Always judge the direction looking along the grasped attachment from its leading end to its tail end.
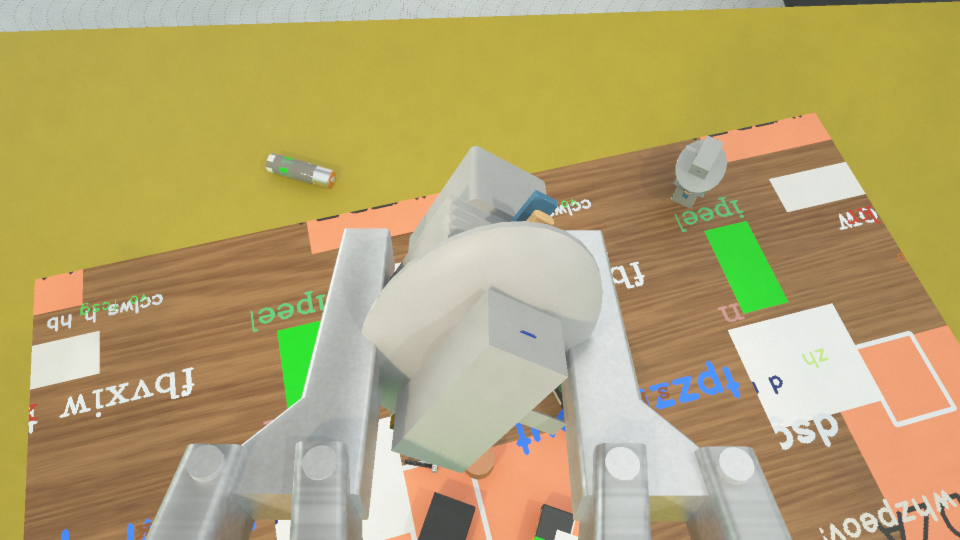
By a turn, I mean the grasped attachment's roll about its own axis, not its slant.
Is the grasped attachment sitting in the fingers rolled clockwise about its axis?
no
